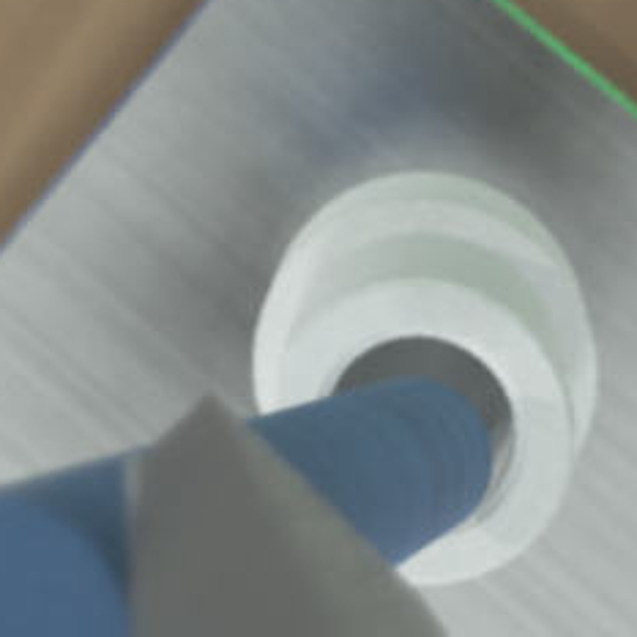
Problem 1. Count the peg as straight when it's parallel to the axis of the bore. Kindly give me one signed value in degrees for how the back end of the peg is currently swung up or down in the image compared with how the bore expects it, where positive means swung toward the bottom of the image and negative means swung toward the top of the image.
-9°
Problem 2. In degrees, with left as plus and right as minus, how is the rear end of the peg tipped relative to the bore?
+8°
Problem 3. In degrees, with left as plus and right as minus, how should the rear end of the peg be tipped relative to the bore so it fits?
-8°
